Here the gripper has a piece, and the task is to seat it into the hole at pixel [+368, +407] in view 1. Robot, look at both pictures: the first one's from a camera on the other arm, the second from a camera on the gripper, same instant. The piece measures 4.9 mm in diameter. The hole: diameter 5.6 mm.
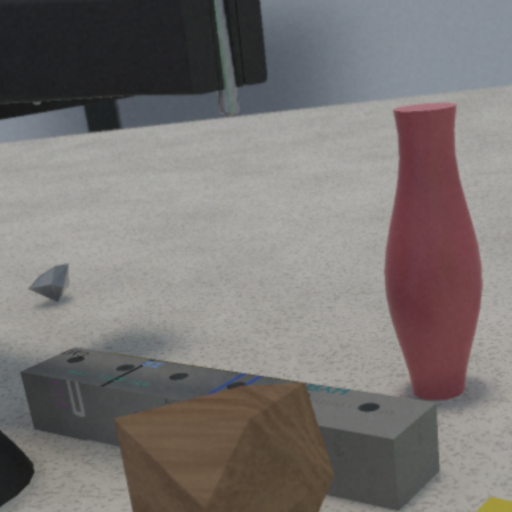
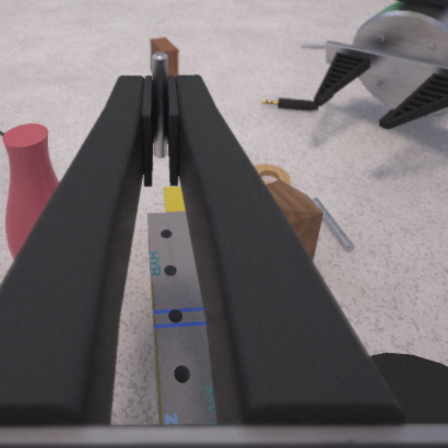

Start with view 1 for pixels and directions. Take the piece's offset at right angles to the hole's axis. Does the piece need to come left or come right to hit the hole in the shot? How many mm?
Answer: Right, 26.4 mm
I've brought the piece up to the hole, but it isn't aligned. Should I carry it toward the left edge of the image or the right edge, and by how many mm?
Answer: The right edge, 26.4 mm
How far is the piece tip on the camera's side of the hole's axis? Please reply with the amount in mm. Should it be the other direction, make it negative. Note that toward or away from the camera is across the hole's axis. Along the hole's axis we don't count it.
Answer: -24.6
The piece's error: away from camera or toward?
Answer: Away from the camera.
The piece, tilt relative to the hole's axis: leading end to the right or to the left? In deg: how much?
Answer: Right, 1 degree
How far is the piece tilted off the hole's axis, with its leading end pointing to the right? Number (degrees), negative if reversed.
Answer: 1
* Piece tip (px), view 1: [230, 114]
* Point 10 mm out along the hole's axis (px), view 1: [365, 370]
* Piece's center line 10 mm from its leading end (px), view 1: [223, 71]
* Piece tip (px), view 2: [160, 155]
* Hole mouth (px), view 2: [166, 233]
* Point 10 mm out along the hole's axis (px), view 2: [166, 218]
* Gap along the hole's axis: 71.1 mm
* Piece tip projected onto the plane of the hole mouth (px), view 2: [162, 301]
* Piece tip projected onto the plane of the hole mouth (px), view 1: [265, 382]
